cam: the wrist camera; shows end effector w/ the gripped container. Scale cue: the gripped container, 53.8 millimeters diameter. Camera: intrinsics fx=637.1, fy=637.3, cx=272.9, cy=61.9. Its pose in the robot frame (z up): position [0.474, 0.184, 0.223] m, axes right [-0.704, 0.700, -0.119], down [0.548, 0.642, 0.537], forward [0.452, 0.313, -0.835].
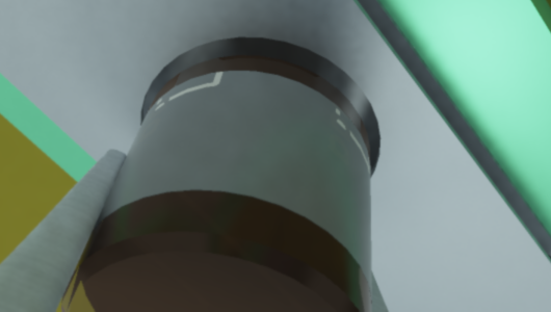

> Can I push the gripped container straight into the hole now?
Yes. It's lined up and straight, so slide it straight in.
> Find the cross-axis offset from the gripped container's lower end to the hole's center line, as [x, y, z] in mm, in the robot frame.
[-0.6, -0.2, 0.0]
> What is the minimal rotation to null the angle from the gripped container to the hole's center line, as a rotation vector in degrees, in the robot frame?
[0, 0, 0]
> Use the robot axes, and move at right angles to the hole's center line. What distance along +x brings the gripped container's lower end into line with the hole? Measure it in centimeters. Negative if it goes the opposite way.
-0.06
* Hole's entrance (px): (258,141)
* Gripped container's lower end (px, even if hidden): (256,145)
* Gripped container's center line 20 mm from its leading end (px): (243,206)
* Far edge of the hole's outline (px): (240,223)
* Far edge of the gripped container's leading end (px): (241,216)
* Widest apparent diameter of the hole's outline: 242 px
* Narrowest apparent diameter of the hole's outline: 186 px
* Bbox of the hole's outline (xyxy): [141, 37, 380, 226]
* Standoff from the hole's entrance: 0.11 cm
